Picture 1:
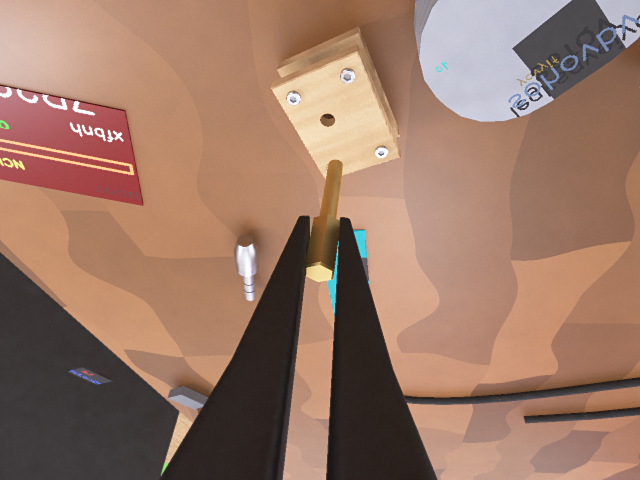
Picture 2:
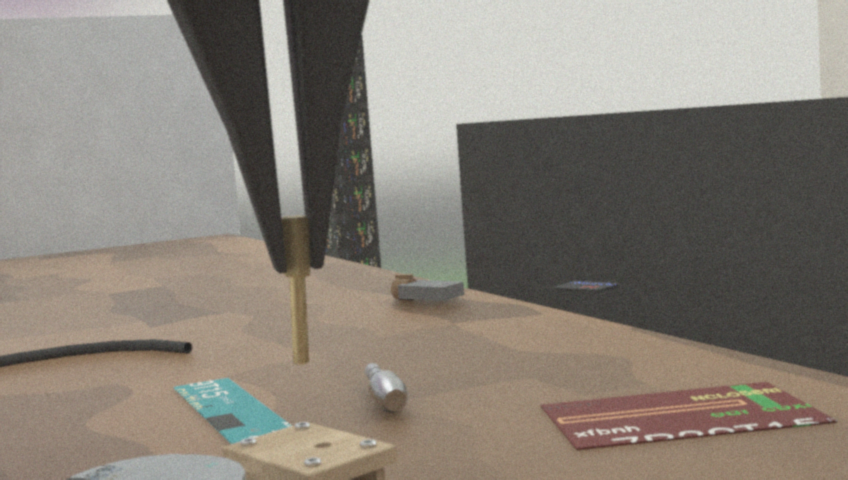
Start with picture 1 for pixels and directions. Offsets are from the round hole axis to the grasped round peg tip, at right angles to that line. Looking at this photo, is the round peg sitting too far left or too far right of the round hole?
It's sitting too far right.
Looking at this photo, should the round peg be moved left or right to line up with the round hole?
It should be moved left.
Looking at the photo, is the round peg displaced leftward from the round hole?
No
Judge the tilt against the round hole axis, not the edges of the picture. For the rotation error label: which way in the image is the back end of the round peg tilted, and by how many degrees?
Left, 2°
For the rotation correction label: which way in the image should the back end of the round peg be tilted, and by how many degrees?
Right, 2°
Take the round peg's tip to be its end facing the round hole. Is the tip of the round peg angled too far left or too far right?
Too far right
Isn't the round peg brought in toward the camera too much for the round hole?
Yes
